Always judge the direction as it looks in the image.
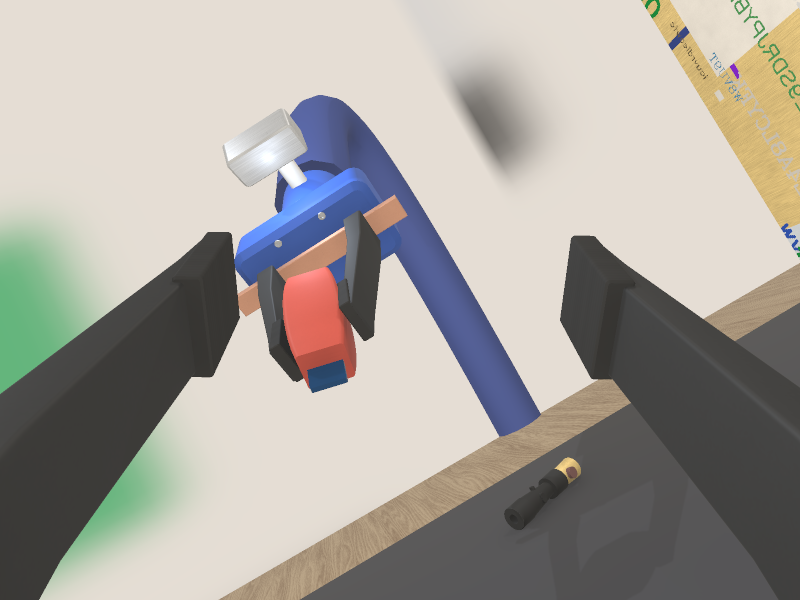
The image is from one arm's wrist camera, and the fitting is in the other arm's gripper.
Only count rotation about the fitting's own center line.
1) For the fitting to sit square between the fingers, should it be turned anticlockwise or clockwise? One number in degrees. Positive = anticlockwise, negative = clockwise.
+16
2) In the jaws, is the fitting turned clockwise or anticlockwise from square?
Clockwise
